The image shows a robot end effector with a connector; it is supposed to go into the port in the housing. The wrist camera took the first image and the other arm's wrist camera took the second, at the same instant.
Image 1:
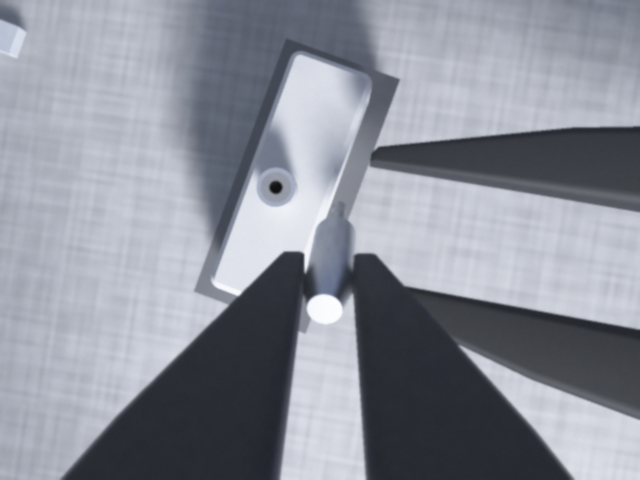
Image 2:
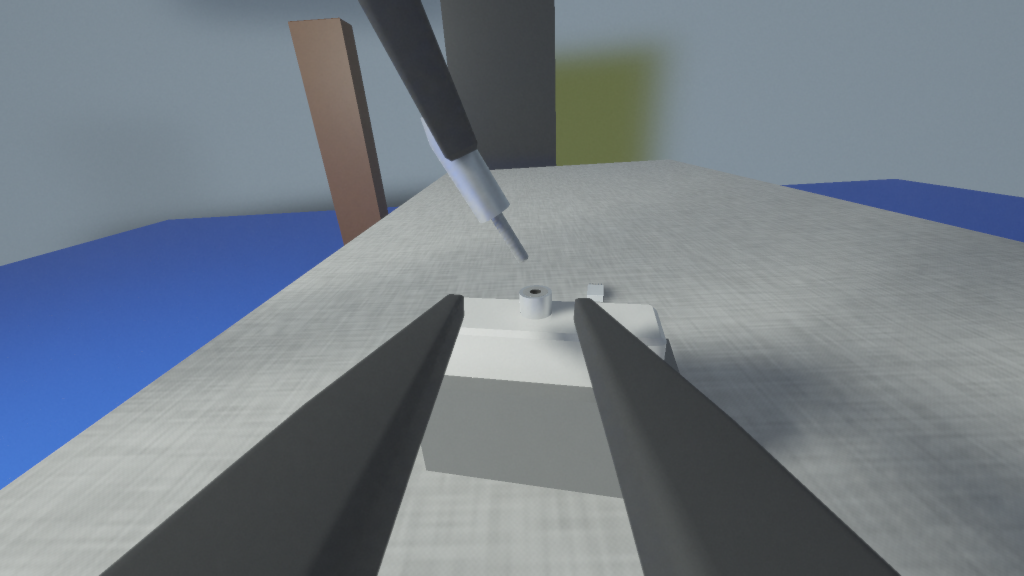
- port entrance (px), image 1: [275, 187]
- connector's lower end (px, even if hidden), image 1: [339, 206]
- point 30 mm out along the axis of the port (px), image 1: [262, 177]
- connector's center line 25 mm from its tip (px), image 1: [333, 248]
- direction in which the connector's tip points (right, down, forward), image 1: [0.09, -0.47, 0.88]
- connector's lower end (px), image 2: [524, 260]
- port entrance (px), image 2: [535, 291]
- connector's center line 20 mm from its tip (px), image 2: [491, 207]
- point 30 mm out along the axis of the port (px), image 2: [532, 218]
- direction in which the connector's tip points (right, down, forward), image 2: [0.51, 0.78, 0.36]
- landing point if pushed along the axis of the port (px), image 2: [526, 318]
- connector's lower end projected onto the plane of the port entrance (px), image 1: [340, 209]
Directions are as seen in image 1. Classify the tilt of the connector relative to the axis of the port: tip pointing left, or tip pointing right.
right
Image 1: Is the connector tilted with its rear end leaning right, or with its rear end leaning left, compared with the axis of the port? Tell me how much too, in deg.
3.1° left
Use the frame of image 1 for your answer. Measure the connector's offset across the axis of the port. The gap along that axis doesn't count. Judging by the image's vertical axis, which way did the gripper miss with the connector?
Down
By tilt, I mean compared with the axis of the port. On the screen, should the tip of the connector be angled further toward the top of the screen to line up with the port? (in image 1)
No
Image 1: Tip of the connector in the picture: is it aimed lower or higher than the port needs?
higher
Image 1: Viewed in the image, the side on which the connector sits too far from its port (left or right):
Right
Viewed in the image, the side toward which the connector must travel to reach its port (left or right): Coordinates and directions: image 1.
Left
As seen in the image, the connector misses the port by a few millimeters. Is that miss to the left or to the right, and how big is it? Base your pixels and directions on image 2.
To the left, 4 mm
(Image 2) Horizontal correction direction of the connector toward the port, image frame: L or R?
R
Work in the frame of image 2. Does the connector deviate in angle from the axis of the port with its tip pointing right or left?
right
